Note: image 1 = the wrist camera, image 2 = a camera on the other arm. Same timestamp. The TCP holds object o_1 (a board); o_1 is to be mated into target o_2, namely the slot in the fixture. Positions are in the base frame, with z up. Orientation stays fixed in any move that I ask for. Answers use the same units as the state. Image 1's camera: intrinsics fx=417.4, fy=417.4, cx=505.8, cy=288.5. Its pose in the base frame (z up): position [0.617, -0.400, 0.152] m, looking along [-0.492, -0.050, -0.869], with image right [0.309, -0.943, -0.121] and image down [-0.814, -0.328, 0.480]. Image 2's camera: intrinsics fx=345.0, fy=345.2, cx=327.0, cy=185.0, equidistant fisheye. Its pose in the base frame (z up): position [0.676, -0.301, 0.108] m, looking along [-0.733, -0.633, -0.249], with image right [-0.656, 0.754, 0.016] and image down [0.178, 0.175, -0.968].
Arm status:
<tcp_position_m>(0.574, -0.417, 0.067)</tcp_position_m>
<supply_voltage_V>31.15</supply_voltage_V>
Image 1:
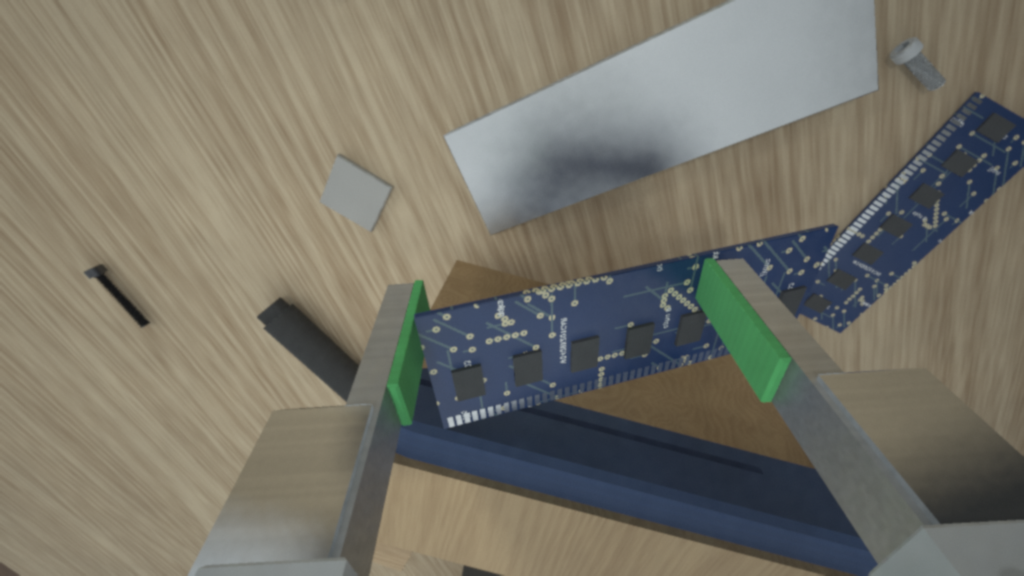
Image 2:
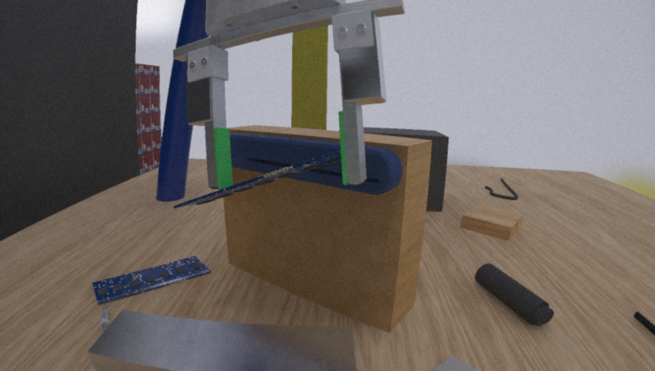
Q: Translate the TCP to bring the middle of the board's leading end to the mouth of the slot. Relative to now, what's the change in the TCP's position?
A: (-0.017, 0.003, 0.003)

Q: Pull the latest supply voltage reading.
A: 31.15 V
